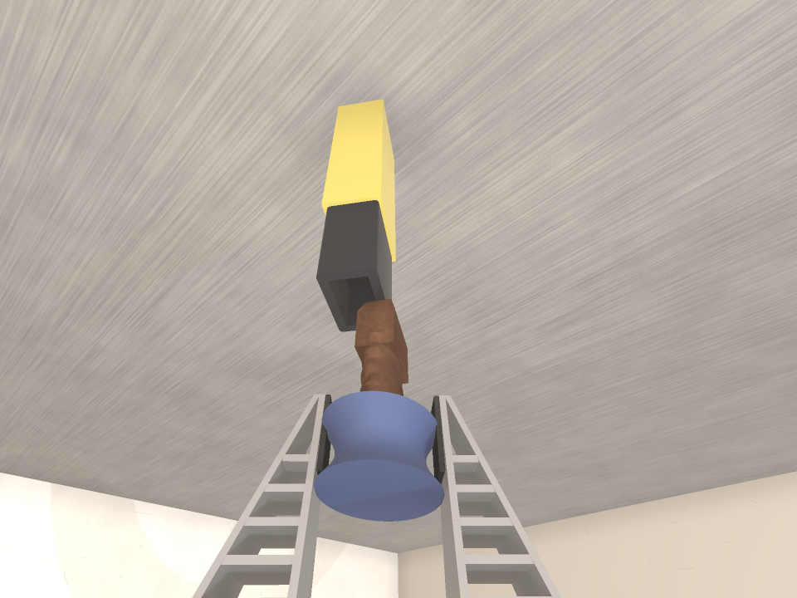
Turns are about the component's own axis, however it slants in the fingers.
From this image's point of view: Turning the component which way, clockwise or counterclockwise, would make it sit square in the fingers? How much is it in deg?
14° clockwise
